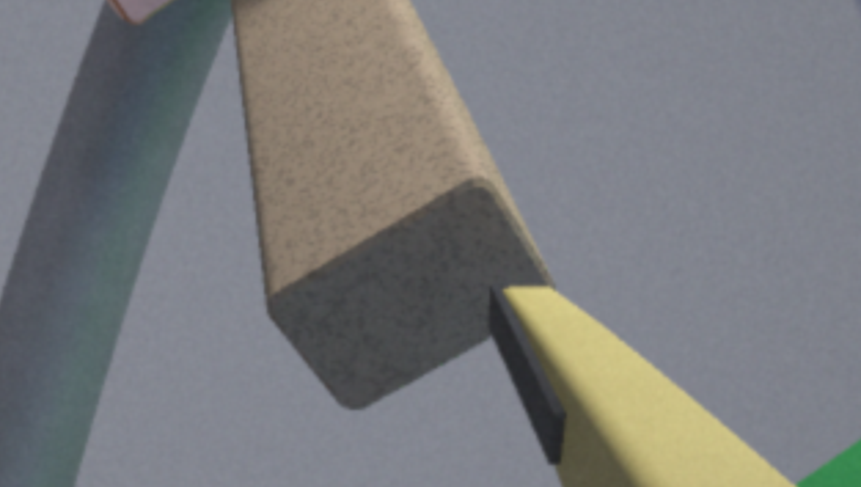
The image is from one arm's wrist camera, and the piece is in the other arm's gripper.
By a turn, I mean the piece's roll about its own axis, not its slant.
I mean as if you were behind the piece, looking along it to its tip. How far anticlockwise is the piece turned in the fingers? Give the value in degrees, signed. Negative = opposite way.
-2.8
